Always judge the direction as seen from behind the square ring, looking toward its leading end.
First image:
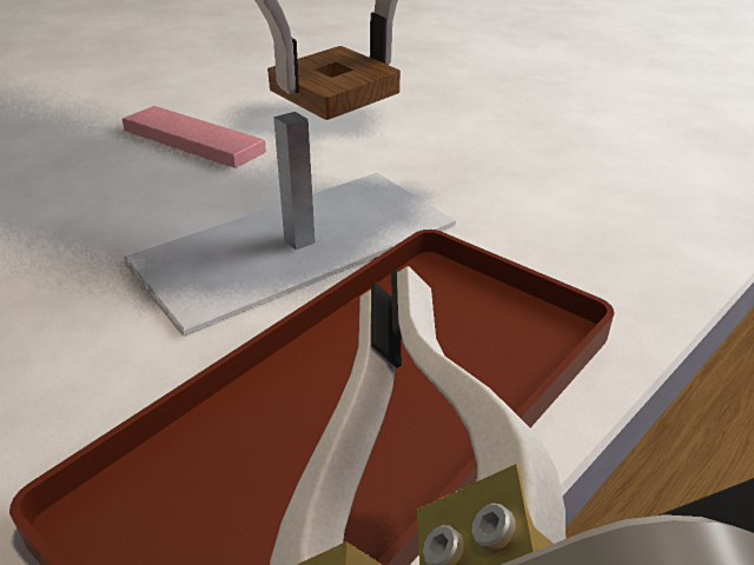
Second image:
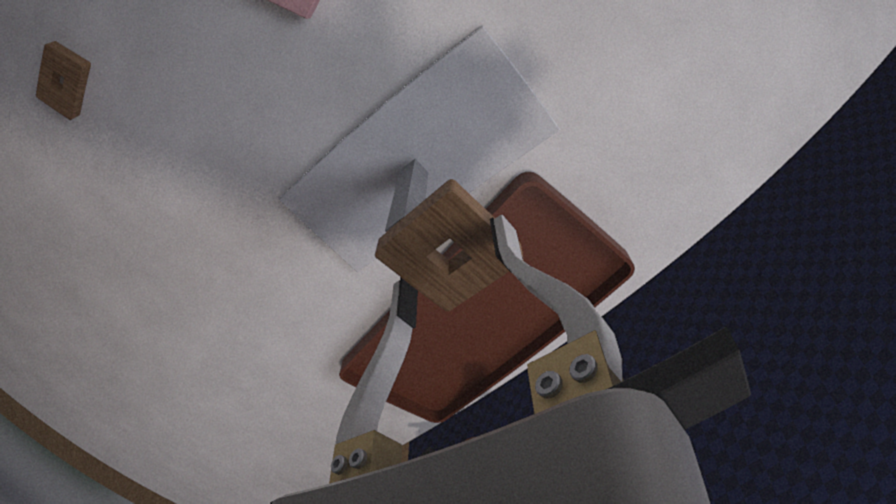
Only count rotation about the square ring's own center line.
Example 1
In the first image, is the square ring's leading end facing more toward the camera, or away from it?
Away
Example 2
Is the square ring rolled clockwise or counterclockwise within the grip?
Counterclockwise
